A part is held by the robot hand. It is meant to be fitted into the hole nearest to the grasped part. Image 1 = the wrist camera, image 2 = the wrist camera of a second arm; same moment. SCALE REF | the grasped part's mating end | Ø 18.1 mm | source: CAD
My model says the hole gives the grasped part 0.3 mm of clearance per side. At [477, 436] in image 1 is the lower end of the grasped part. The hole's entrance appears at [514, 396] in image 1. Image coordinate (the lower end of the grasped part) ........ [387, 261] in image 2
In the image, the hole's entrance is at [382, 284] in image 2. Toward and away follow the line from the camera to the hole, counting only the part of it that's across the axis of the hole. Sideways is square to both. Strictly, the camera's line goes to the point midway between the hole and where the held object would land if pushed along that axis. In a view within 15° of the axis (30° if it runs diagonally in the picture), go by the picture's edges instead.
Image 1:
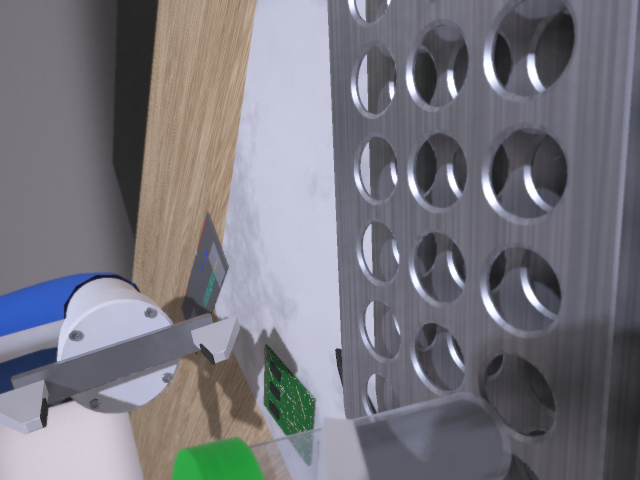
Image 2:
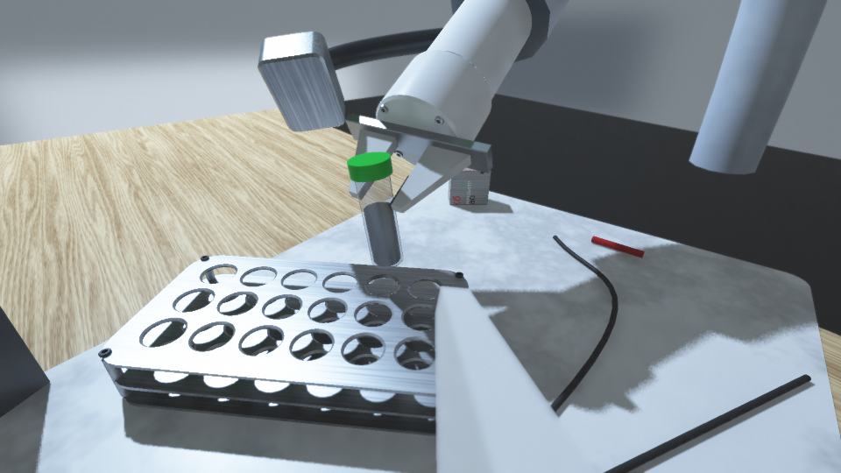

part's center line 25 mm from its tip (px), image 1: [382, 467]
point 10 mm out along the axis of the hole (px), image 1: [484, 410]
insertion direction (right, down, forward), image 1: [0.85, -0.14, 0.50]
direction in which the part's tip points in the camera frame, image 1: [0.85, -0.01, 0.53]
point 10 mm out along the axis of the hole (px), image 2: [382, 270]
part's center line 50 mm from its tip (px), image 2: [372, 177]
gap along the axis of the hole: 15 mm
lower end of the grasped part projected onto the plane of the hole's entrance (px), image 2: [388, 282]
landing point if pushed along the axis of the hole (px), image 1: [524, 413]

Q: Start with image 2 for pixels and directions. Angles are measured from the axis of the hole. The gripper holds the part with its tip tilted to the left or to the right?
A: The tip is tilted to the right.

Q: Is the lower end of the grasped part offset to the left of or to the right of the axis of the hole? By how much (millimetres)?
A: right, 4 mm

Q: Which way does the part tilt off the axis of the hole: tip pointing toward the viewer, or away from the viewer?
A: toward

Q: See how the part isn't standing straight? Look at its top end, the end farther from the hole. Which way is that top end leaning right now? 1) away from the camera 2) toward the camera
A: 1

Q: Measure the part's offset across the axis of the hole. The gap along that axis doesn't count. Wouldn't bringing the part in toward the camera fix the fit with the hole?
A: Yes

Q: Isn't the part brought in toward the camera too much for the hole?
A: No

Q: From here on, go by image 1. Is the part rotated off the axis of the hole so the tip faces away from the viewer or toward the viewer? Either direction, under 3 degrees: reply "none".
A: away

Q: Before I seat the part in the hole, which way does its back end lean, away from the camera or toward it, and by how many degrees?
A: Toward the camera, by 5 degrees.
